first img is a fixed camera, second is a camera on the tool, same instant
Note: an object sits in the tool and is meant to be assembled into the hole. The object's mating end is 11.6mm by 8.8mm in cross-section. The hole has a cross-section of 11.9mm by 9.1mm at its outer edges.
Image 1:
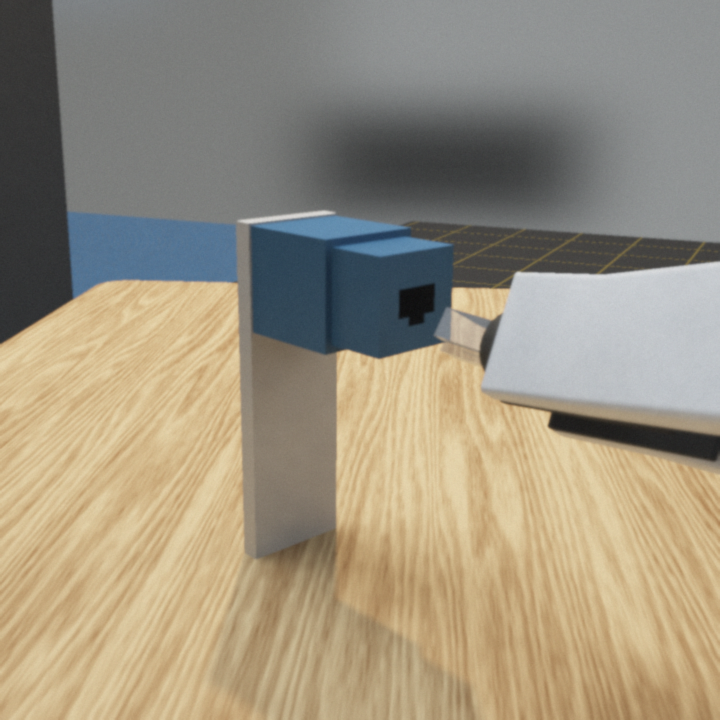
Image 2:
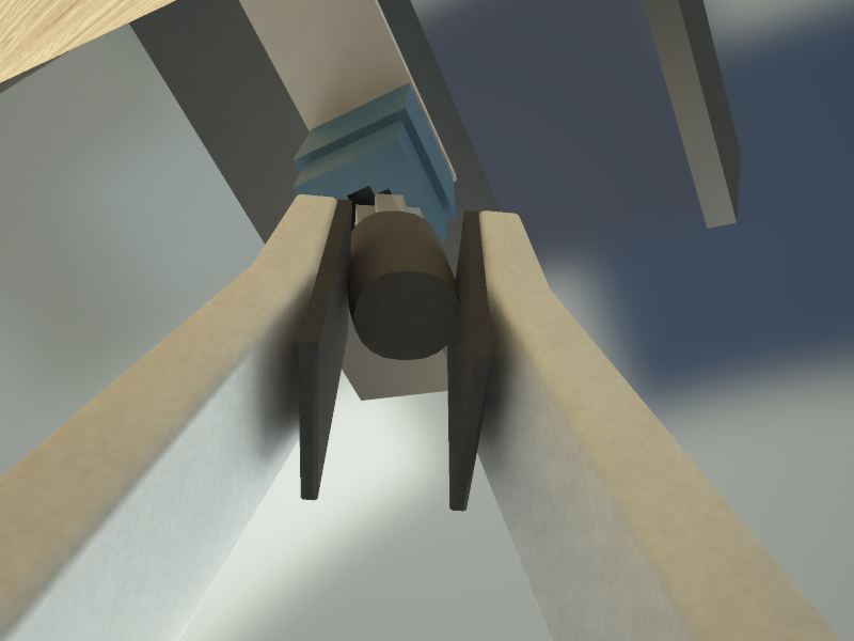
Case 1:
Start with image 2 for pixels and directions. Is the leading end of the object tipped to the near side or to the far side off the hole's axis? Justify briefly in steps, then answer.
If it were straight, the object would be seen about 22° from end-on
It's seen about 18° from end-on
Its tail end leans 22 - 18 = 4° to the near side, so its leading end points to the far side
=> far side
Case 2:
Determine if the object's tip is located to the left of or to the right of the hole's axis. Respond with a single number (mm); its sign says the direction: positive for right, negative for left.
3.4
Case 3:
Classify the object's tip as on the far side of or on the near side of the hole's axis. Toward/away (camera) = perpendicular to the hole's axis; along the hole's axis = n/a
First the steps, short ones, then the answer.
Image 2: leading end at (387,223), hole at (370,214)
Image 1: leading end at (457,330), hole at (417,301)
Let g be the gap along the axis, d the offset away from image 2's camera, and s the offset to the right in image 2
s ≈ 3.4 mm
In image 2 it looks 1.0 mm out along the axis: 0.36 g + 0.93 d - 0.03 s = 1.0
In image 1 it looks 9.8 mm out along the axis: 0.74 g + 0.22 d - 0.63 s = 9.8
Solving: g = 17.8 mm, d = -5.7 mm
=> near side
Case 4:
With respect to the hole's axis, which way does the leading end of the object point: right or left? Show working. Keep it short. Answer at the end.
Leading end at (387,223)
30 mm back along its center line: (401,287)
If it were straight, that would be at (375,299)
The difference has a component of 22.8 px right
At about 6.91 px/mm, that's 22.8 / 6.91 = 3.3 mm
Its tail end leans asin(3.3 / 30) = 6° that way, so its leading end points left
=> left
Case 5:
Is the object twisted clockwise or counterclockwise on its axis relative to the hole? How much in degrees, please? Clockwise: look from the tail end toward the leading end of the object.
30° clockwise
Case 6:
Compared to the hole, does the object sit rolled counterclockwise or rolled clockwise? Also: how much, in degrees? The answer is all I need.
30° clockwise
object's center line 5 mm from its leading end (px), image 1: (472,335)
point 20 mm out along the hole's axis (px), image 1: (484,316)
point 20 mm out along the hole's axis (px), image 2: (362,252)
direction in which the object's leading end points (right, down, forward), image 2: [-0.12, -0.43, 0.89]
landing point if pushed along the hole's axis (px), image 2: (391,191)
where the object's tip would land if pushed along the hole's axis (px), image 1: (397,316)
